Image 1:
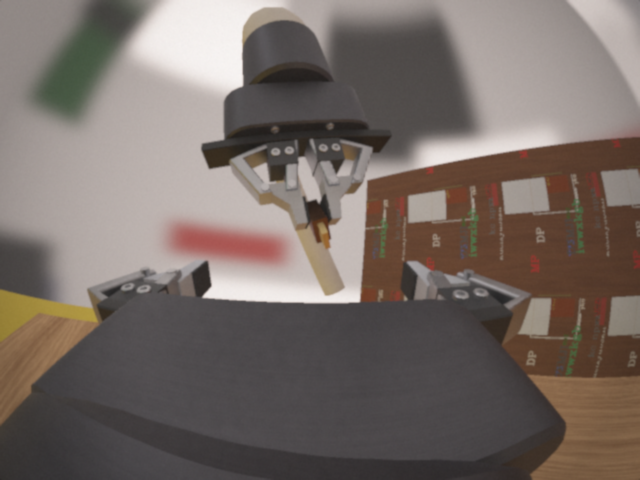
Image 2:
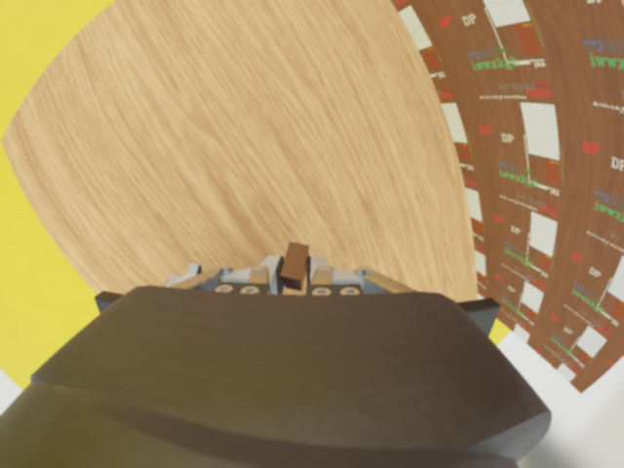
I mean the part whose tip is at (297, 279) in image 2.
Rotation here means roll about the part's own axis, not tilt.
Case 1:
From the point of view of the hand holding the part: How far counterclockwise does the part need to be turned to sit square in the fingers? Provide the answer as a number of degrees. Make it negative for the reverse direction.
12
